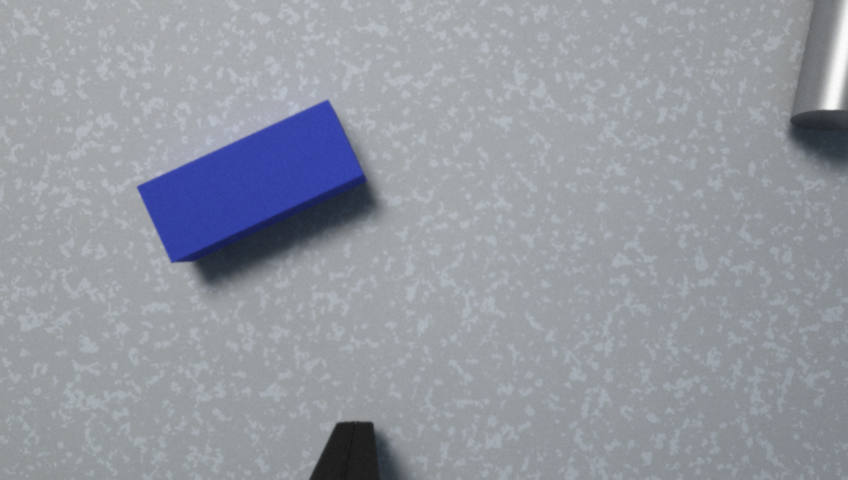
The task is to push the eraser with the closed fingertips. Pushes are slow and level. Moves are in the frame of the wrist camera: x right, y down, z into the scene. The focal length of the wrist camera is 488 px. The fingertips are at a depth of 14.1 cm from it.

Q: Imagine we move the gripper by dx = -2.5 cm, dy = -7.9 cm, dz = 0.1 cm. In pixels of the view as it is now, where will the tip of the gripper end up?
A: [270, 152]

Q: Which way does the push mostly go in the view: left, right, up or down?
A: up

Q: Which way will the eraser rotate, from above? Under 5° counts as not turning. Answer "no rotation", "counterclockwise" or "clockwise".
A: counterclockwise
